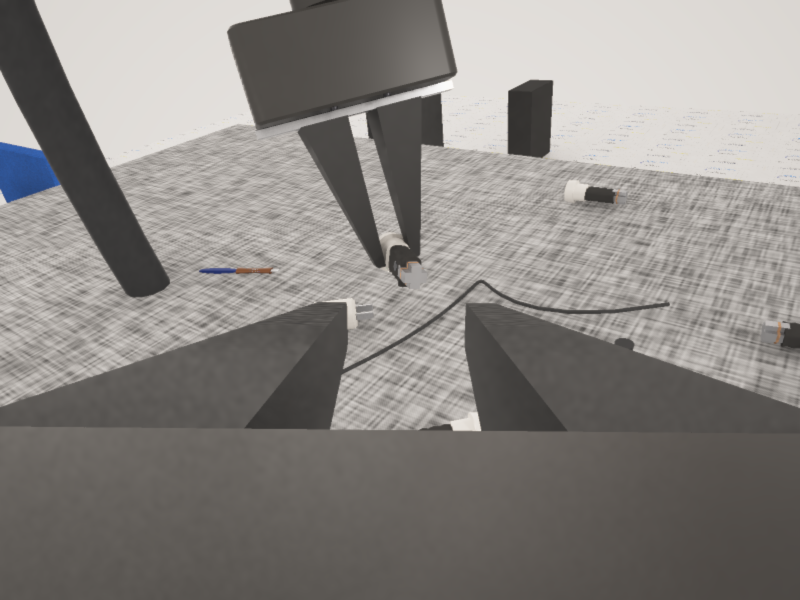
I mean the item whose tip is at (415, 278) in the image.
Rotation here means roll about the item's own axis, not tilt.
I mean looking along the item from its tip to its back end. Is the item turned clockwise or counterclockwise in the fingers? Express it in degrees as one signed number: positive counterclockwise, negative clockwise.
-18

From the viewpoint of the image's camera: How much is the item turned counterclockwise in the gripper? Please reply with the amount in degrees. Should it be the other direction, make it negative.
-18

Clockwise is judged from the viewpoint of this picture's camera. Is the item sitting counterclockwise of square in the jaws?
No

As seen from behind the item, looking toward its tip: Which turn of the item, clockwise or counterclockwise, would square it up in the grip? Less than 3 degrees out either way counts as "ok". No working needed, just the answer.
Clockwise
